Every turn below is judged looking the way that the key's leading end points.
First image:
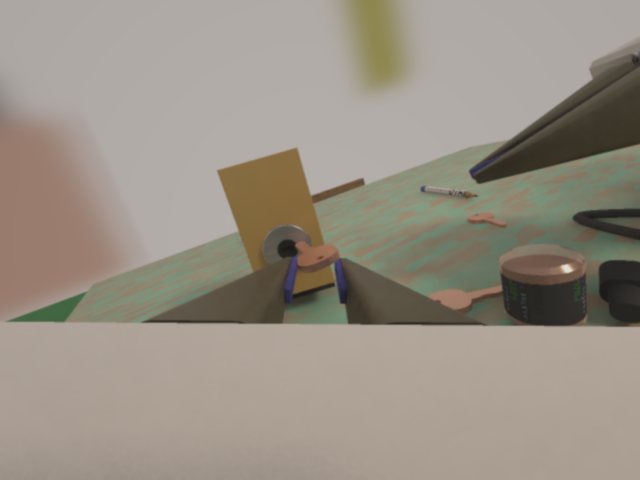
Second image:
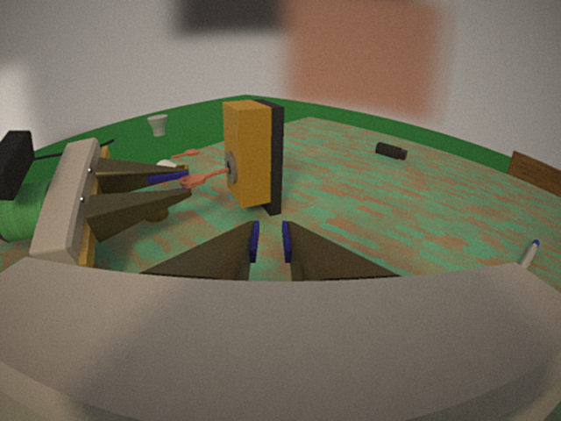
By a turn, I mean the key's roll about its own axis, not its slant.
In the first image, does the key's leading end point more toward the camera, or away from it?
away
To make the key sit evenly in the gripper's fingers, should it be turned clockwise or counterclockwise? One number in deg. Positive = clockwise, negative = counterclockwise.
21
